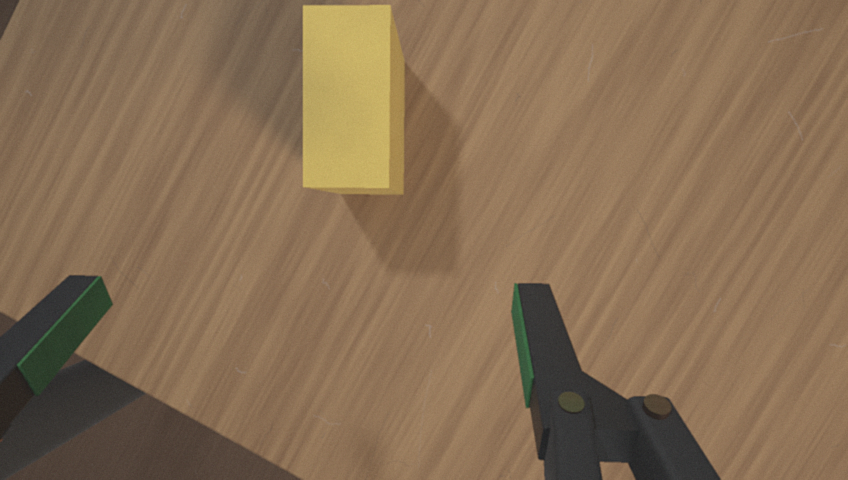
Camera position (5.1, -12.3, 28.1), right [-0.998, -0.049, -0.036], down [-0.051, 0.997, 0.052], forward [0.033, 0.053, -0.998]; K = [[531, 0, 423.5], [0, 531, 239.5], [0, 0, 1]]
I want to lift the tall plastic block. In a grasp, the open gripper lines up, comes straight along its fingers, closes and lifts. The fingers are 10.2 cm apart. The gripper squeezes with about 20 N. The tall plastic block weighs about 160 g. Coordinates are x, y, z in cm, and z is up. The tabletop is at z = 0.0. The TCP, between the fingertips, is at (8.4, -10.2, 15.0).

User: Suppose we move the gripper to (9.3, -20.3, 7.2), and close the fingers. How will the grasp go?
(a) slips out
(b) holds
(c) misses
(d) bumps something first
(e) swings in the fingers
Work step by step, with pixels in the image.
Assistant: Open fingertips: (215, 2) and (476, 2)
Their height above the table: 7.2 cm
Way in: clear.
The fingers overlap it by 0.7 cm from their tips.
Width at the pads: 3.2 cm
Once gripped, the pads press on it head-on.
Weight: about 160 g
Center of mass: (361, 115)
The pads can hold that.
Answer: b

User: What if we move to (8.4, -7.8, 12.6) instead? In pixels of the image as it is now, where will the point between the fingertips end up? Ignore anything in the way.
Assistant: (324, 361)

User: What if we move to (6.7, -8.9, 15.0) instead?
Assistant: (372, 347)
